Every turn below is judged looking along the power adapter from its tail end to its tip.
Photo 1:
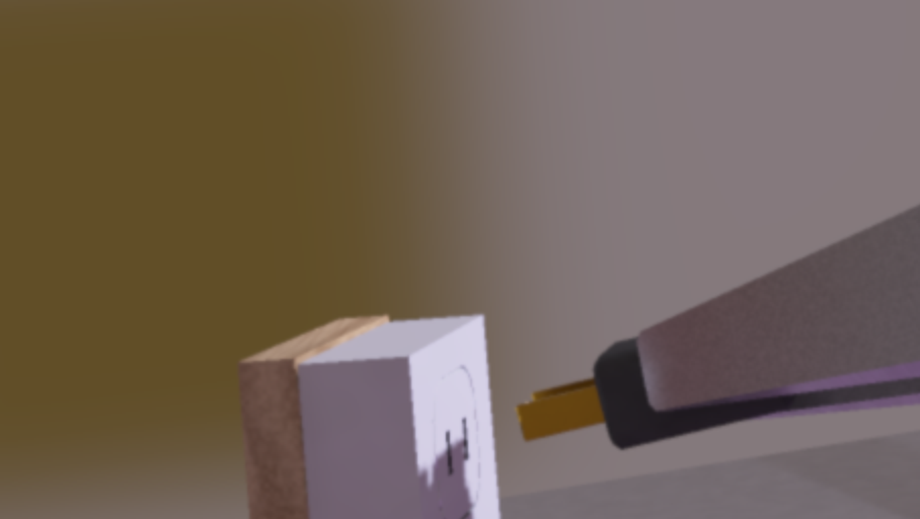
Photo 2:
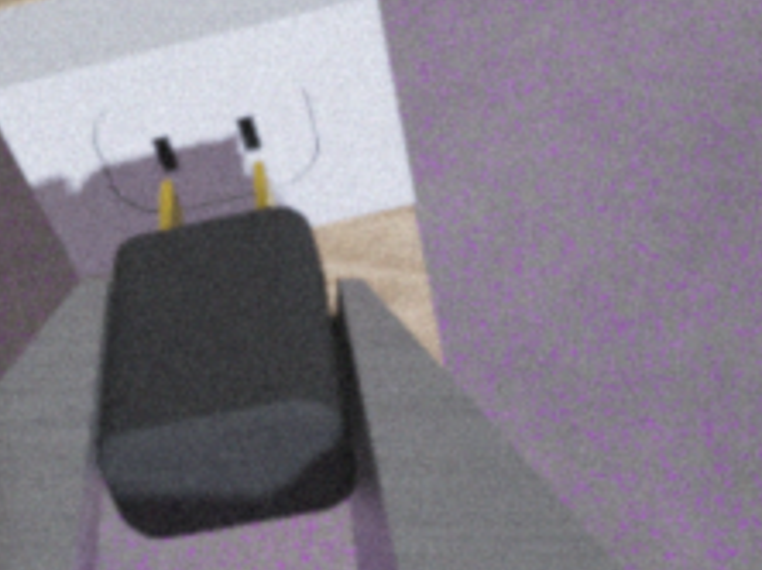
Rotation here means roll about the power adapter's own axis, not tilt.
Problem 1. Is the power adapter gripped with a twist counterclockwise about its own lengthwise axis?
yes
